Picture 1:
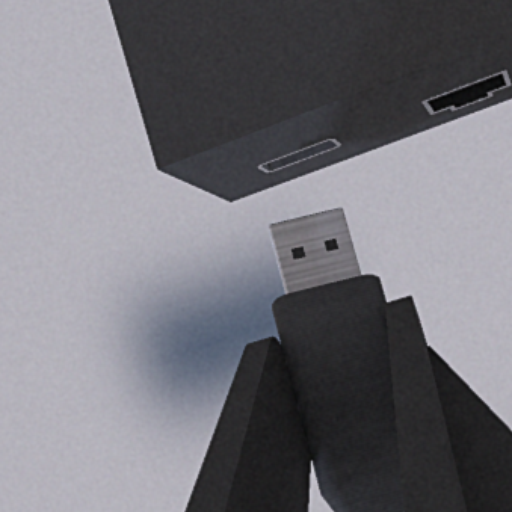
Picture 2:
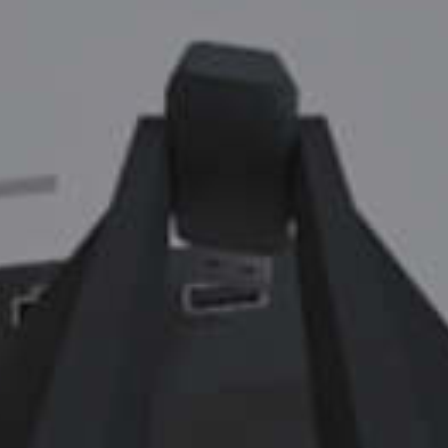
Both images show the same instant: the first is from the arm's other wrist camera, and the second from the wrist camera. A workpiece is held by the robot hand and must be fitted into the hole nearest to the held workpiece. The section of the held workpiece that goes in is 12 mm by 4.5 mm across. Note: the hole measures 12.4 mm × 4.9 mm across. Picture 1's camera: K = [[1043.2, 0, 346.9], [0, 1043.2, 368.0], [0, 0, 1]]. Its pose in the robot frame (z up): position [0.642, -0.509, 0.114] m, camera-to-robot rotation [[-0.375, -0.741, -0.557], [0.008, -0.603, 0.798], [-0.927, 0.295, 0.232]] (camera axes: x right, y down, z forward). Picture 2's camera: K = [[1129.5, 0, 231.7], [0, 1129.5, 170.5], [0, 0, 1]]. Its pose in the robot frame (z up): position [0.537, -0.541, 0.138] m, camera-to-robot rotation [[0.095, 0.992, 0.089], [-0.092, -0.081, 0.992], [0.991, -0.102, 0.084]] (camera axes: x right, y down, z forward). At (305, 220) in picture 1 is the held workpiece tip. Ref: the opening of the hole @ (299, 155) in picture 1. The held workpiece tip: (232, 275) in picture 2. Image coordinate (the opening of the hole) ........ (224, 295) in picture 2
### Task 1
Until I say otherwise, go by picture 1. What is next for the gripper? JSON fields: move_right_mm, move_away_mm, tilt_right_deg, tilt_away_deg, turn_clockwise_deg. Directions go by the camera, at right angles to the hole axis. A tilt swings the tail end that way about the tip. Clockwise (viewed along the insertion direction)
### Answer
{"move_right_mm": 2.0, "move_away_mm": 5.4, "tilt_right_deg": 1, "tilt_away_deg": 7, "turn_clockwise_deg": -19}

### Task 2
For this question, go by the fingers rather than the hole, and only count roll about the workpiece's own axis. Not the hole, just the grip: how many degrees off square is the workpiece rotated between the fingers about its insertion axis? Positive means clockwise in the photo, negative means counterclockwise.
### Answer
12°

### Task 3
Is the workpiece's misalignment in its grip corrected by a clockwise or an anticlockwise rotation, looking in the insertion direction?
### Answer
Anticlockwise
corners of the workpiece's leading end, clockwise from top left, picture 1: (268, 224), (342, 206), (341, 216), (269, 233)
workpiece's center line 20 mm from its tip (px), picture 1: (338, 339)
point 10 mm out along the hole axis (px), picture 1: (316, 213)
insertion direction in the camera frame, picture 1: [-0.29, -0.96, 0.07]
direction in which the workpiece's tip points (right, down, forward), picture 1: [-0.26, -0.95, 0.19]
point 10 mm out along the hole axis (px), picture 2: (223, 256)
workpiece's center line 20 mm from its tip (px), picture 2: (232, 198)
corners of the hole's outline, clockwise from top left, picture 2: (187, 288), (258, 280), (263, 302), (190, 311)
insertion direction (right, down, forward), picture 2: [0.01, 0.72, 0.70]
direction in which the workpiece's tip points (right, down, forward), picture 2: [0.00, 0.63, 0.78]
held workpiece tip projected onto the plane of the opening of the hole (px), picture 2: (233, 321)
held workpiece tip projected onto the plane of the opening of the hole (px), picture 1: (284, 150)

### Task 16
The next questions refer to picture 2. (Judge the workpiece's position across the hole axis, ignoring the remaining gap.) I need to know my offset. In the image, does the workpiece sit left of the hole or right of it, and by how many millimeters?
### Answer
Right of it, 1 mm

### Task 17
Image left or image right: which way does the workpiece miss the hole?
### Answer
Image right
